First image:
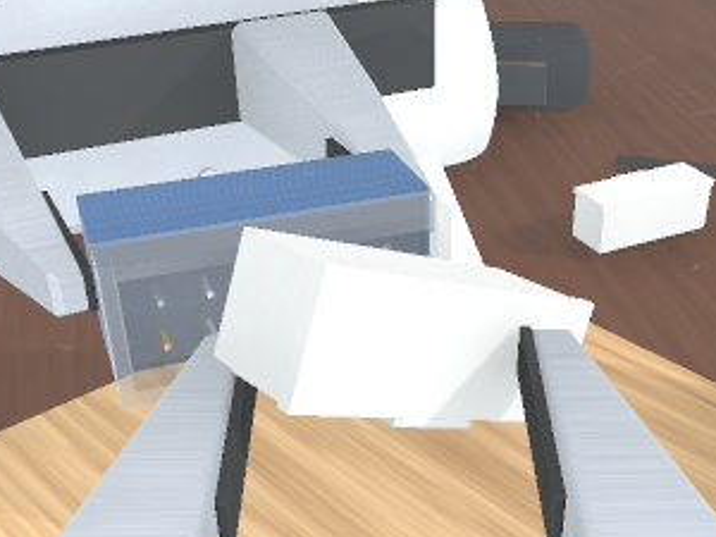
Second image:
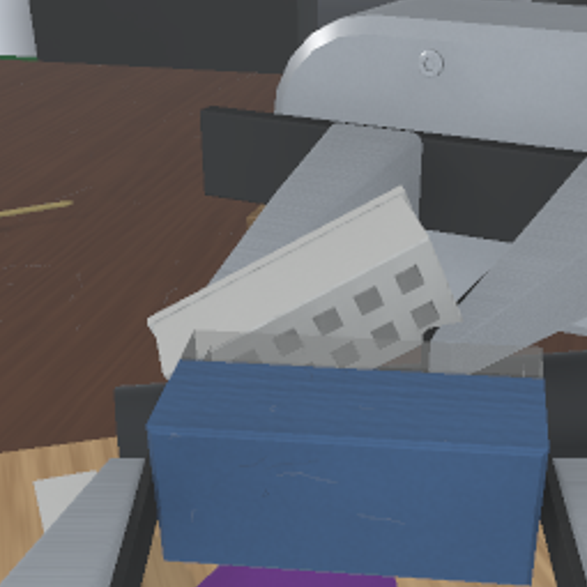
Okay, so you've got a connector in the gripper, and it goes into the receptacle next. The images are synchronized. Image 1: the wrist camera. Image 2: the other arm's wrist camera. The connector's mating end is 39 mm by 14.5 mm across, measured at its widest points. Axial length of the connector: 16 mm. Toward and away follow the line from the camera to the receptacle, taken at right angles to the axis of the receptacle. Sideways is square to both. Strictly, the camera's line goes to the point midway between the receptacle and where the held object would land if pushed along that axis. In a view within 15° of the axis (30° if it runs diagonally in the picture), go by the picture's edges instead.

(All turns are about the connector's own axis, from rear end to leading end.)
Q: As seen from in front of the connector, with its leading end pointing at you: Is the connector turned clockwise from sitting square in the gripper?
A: no

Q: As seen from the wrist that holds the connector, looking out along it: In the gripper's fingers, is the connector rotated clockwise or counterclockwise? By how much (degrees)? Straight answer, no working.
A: clockwise, 21°

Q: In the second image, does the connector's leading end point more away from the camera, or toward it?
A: toward

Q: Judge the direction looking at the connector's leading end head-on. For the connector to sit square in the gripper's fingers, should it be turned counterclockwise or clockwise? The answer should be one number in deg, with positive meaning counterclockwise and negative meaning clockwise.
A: -21
